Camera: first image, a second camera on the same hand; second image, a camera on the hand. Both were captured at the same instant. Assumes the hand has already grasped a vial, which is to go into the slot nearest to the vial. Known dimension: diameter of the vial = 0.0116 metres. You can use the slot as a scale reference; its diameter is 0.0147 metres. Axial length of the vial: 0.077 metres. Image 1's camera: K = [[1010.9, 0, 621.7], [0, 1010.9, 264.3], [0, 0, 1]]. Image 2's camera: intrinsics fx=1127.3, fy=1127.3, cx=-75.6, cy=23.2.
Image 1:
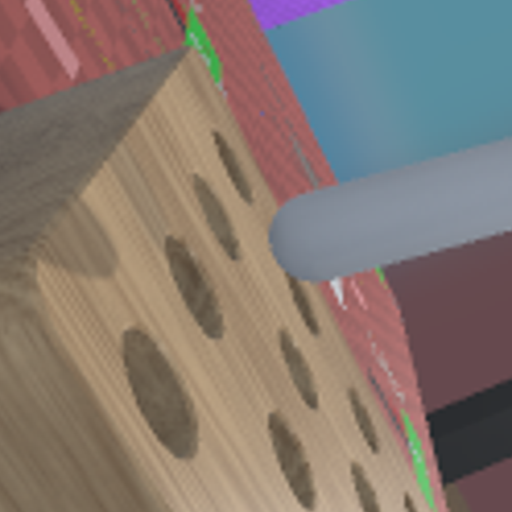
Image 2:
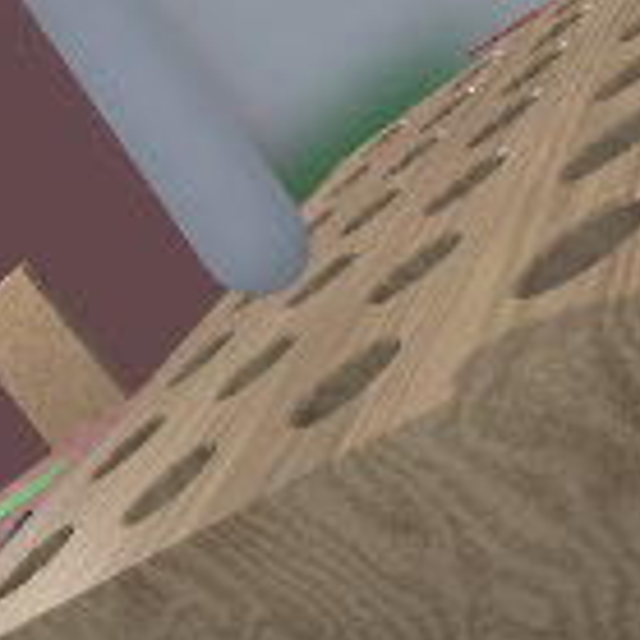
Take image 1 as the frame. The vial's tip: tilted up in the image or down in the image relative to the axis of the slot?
Up
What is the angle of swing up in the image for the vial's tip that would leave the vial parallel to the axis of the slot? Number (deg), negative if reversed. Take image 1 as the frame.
-6
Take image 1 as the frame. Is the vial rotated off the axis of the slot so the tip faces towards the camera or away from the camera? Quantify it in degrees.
Away, 3°
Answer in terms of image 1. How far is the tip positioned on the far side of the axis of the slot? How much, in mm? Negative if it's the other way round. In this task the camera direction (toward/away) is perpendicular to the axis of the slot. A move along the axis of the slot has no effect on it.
-3.8
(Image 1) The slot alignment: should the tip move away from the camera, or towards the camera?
Away
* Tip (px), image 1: [272, 249]
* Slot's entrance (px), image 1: [195, 285]
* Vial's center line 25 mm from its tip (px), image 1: [462, 197]
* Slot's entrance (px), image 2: [345, 381]
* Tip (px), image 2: [286, 287]
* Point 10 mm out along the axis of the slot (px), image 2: [280, 306]
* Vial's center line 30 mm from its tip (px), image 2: [125, 57]
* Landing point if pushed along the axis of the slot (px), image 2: [364, 375]
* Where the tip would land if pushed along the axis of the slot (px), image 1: [185, 283]
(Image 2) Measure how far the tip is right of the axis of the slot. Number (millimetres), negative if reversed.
1.9
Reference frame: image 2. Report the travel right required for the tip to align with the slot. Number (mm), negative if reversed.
-1.9
